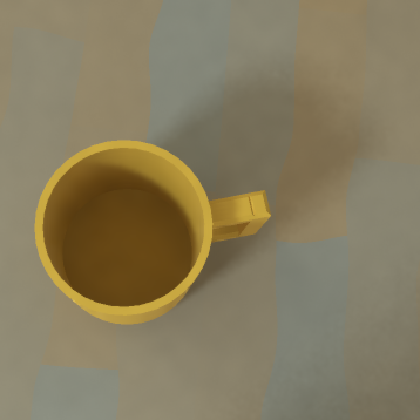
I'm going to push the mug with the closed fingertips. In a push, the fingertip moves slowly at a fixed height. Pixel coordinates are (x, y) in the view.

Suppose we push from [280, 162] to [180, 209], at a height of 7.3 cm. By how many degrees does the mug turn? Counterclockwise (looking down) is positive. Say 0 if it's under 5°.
0
